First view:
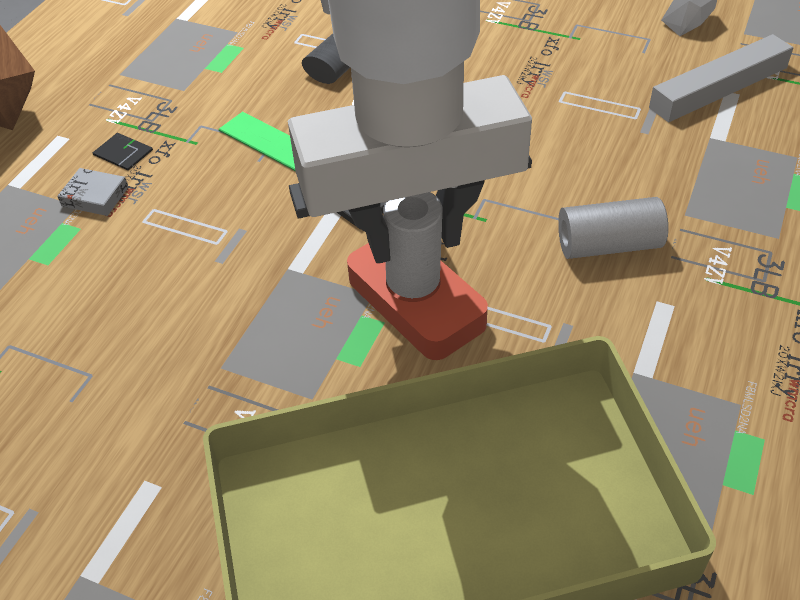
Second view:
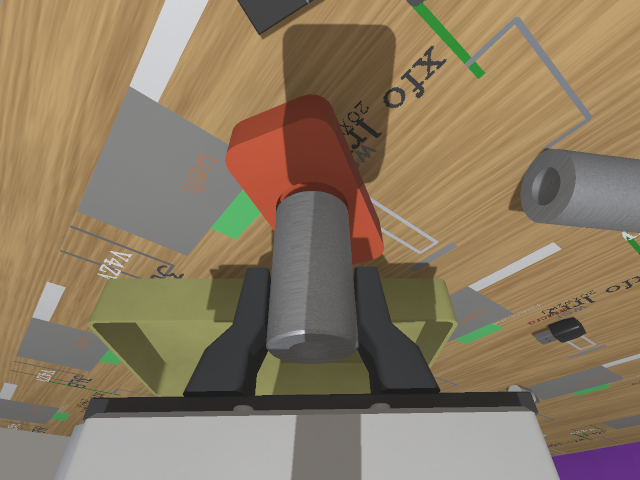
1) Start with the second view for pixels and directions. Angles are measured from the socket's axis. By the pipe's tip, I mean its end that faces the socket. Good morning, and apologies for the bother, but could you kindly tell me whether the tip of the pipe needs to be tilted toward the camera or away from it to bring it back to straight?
Away
